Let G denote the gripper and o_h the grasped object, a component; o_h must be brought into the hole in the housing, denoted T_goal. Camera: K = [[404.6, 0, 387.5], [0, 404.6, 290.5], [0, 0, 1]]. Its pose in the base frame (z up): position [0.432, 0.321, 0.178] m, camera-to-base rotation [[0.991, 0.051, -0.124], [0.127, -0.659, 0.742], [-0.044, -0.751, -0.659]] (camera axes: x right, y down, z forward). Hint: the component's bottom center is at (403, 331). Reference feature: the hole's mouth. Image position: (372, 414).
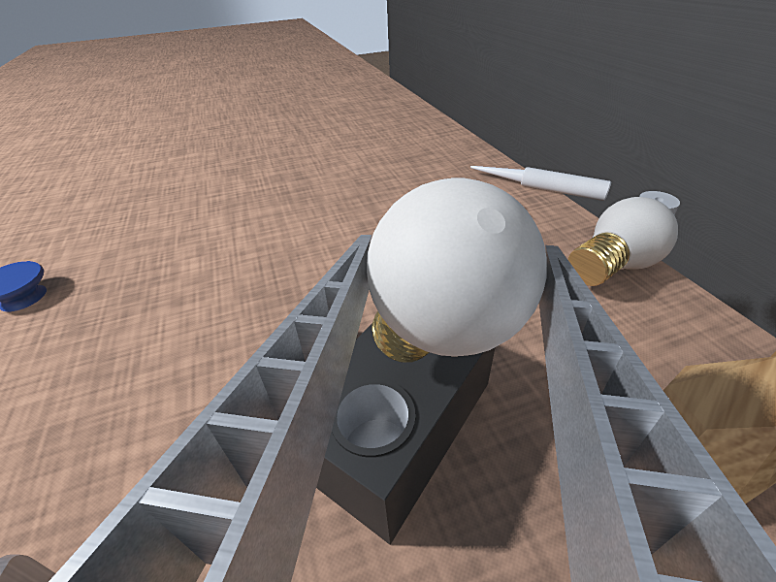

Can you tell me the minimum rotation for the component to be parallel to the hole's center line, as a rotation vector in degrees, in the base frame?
[-22, -18, 0]
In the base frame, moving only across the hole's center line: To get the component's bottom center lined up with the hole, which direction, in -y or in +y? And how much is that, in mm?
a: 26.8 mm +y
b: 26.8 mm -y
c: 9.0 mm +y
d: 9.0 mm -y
b
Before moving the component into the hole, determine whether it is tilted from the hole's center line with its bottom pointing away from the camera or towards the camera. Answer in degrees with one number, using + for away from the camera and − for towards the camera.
26
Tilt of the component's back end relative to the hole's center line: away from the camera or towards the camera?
towards
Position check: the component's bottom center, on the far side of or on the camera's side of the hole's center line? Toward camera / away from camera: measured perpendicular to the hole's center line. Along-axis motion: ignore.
far side
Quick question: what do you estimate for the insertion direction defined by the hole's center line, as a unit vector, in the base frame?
[0.00, 0.00, -1.00]
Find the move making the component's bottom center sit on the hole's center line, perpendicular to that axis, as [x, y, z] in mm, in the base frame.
[-9.3, -26.8, 0.0]
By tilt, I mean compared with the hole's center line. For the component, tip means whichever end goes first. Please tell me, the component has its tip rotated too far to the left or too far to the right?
Too far to the left.
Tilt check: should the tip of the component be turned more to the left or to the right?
right
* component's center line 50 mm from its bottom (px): (446, 276)
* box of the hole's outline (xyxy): [336, 384, 408, 448]
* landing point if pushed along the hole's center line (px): (404, 359)
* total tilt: 29 degrees
